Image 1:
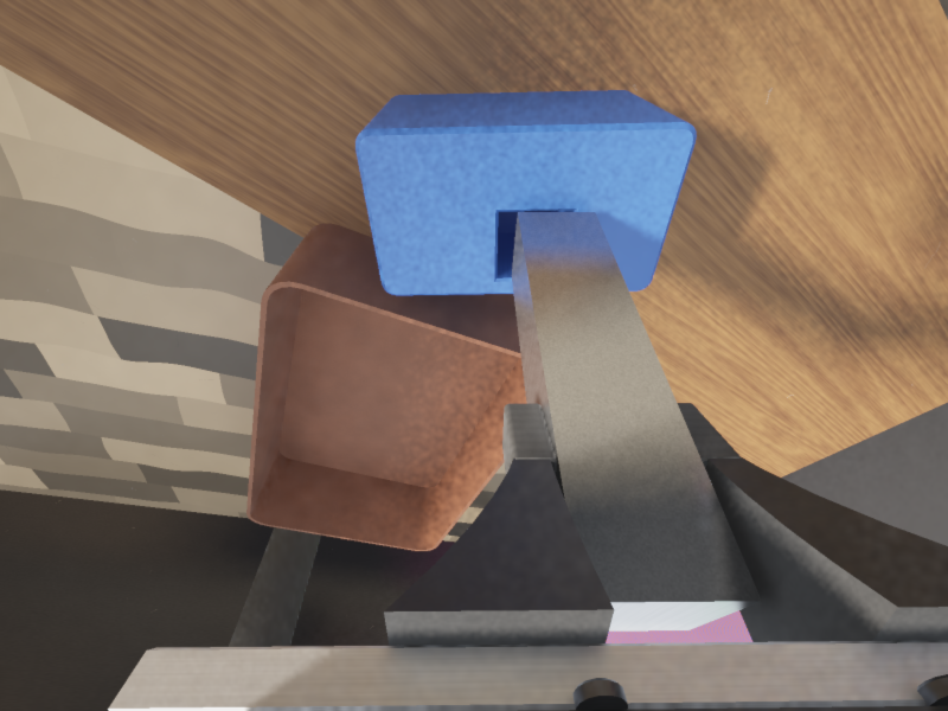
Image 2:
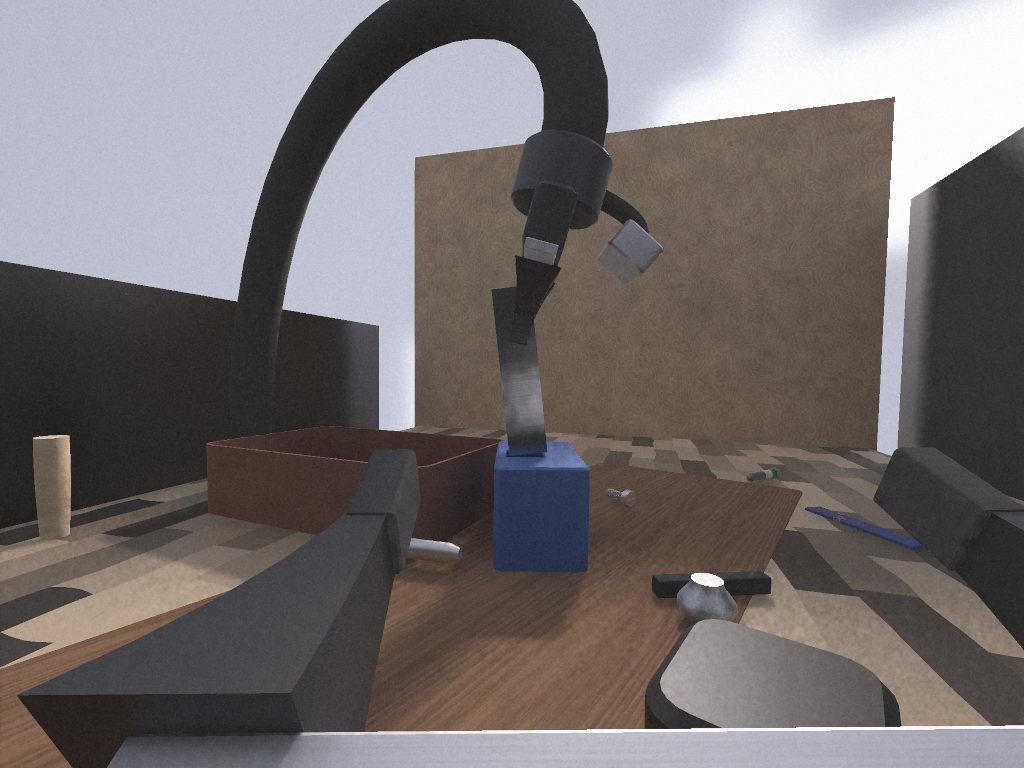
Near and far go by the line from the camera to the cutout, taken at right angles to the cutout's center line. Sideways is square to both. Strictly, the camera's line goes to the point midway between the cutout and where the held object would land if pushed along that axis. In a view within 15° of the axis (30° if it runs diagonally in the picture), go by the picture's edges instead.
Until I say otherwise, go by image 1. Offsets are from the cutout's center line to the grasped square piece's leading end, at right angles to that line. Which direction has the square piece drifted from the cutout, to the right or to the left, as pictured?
It has drifted to the right.
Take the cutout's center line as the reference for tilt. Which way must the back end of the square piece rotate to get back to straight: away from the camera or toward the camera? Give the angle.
Toward the camera, 6.4°
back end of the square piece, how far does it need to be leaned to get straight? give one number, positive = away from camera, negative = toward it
-6.4°
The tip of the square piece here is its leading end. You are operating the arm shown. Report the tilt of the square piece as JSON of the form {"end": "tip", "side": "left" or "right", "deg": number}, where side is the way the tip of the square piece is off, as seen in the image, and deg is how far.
{"end": "tip", "side": "right", "deg": 2.1}
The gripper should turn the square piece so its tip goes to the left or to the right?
So the tip goes to the left.
